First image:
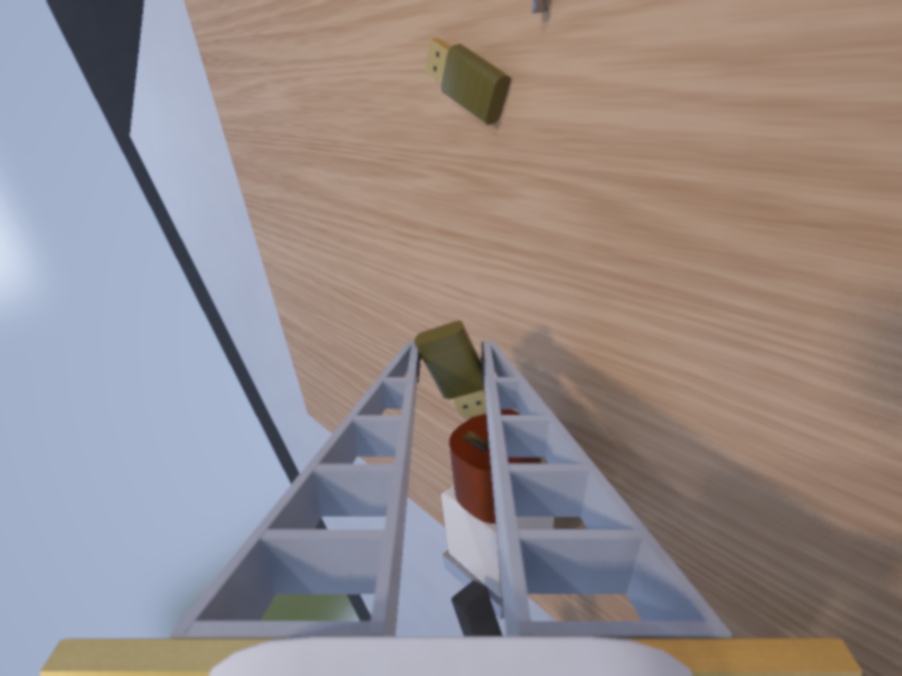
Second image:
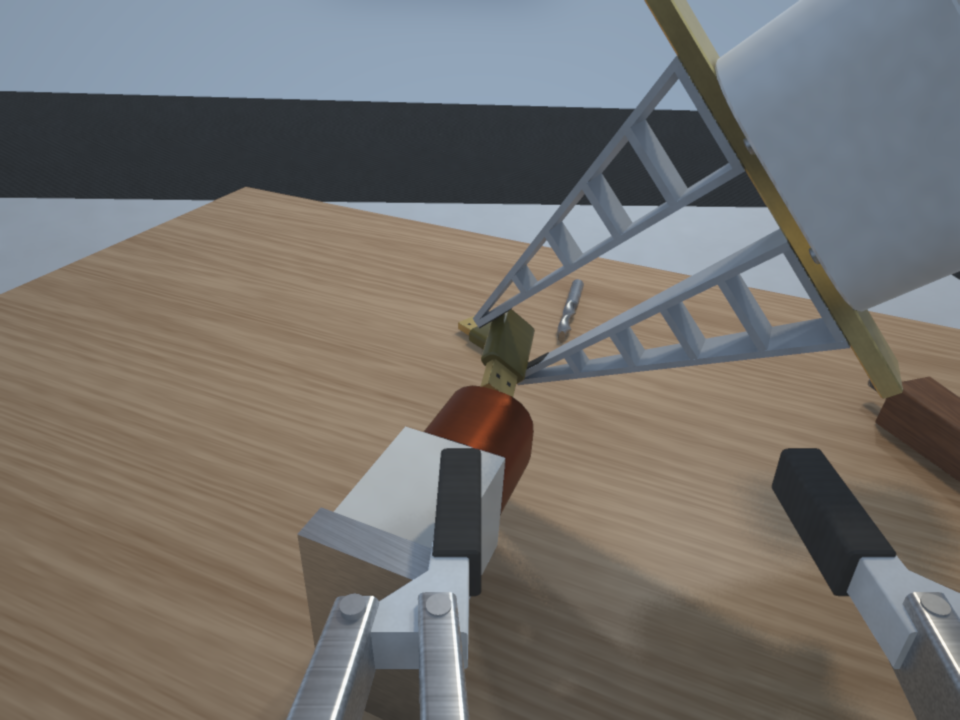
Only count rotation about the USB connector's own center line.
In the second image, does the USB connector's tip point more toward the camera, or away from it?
Toward

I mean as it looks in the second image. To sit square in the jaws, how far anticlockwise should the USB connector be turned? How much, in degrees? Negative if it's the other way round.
-3
